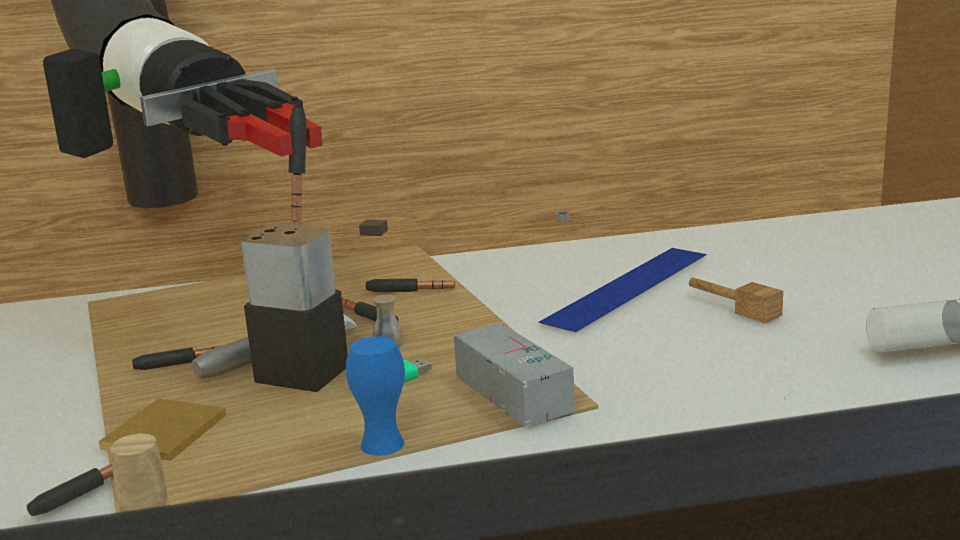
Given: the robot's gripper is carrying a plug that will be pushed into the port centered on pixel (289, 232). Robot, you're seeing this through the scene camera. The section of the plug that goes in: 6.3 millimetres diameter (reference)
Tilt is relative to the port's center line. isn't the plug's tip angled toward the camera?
yes

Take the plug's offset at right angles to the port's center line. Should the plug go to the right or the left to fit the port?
It should go to the left.

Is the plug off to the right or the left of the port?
It's off to the right.

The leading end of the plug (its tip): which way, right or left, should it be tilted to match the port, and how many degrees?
Right, 8°

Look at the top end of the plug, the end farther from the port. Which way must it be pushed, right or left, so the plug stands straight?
Left
